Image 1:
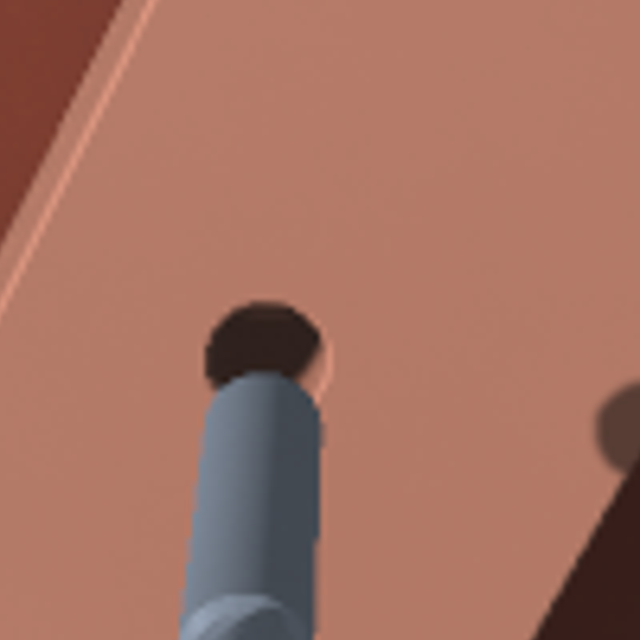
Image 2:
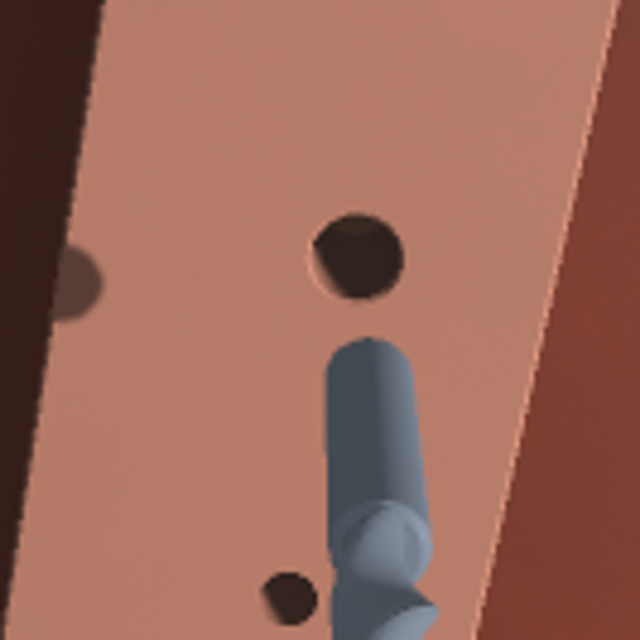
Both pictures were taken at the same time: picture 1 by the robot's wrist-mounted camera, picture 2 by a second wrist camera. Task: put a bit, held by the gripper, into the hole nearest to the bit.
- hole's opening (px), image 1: [268, 361]
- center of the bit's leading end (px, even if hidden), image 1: [263, 425]
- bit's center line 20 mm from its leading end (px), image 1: [255, 531]
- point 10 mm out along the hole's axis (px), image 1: [267, 405]
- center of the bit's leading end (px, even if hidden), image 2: [368, 376]
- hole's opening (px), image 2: [355, 258]
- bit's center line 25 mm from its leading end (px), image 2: [375, 476]
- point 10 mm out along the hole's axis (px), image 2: [355, 289]
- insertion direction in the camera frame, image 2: [-0.02, -0.35, 0.94]
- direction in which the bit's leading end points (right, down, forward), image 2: [-0.04, -0.35, 0.94]
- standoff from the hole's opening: 24.8 mm
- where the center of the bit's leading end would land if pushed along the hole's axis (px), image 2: [367, 293]
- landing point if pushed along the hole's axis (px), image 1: [265, 312]

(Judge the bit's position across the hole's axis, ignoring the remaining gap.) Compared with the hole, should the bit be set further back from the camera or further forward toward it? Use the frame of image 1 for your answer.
Further back

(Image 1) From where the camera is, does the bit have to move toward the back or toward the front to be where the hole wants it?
back

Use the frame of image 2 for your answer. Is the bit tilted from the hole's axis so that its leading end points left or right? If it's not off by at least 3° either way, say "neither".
neither
